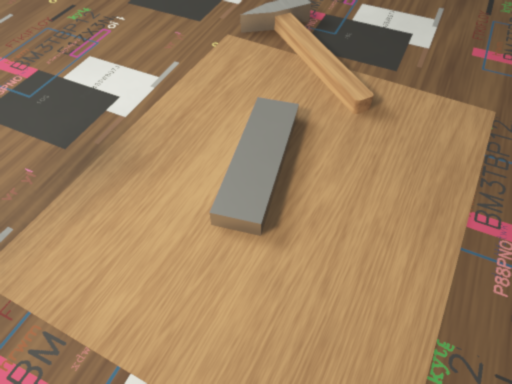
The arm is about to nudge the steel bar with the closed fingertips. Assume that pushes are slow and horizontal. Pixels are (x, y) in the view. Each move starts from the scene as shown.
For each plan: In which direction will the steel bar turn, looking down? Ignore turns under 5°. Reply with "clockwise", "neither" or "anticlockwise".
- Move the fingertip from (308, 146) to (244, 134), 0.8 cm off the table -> anticlockwise
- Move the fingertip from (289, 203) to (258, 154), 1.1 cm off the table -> clockwise
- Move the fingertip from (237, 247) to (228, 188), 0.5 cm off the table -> clockwise
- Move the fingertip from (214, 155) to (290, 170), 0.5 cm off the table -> anticlockwise
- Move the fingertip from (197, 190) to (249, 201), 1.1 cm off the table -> anticlockwise
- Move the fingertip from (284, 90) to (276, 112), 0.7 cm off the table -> neither
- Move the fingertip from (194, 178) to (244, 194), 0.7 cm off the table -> anticlockwise
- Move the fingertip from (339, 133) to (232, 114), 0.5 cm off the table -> anticlockwise
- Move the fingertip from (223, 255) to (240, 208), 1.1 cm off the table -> neither
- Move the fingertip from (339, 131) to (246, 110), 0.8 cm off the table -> anticlockwise
